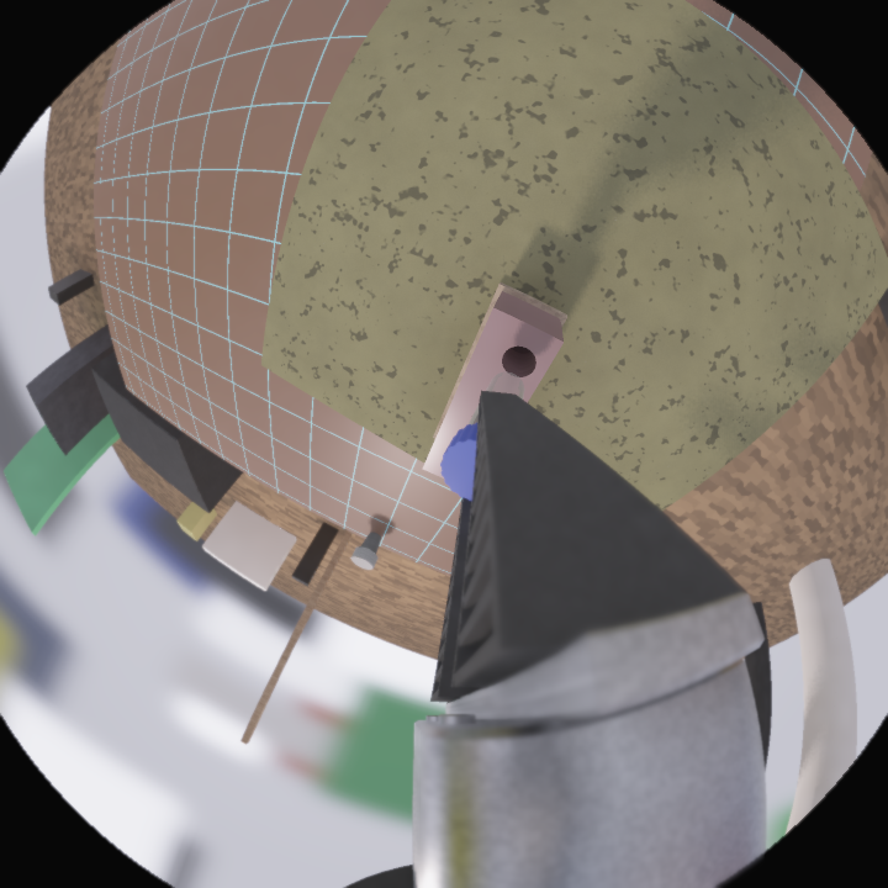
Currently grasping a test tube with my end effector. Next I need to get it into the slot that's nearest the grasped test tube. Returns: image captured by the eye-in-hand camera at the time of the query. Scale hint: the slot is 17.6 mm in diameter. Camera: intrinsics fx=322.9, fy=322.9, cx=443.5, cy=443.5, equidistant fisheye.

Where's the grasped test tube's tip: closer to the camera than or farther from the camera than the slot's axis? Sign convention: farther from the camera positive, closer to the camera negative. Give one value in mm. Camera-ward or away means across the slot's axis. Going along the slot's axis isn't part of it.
6.4
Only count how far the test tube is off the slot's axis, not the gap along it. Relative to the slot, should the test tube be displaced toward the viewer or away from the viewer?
Toward the viewer
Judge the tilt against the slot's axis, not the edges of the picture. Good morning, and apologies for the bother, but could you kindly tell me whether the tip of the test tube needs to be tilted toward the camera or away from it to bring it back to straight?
Toward
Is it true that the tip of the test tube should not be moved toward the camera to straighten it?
No
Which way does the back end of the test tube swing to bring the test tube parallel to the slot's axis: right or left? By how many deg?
Right, 2°
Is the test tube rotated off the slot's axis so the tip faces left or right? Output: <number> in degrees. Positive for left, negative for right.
-2
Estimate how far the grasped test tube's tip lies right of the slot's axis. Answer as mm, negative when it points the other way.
-3.2
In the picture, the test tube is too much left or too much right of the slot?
Too much left
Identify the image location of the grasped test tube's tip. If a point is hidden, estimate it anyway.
(507, 388)
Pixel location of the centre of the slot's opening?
(519, 362)
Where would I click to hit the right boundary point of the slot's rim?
(535, 365)
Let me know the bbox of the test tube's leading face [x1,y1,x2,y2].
[491, 373, 522, 403]
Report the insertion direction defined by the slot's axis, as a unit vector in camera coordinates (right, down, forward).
[0.27, -0.63, 0.73]
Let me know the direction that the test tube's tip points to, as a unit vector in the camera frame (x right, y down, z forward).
[0.29, -0.48, 0.83]
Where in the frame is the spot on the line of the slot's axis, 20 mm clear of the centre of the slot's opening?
(515, 380)
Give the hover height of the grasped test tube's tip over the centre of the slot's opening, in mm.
17.6 mm
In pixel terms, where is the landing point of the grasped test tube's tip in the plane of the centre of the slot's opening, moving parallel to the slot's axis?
(510, 371)
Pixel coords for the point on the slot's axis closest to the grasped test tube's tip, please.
(516, 378)
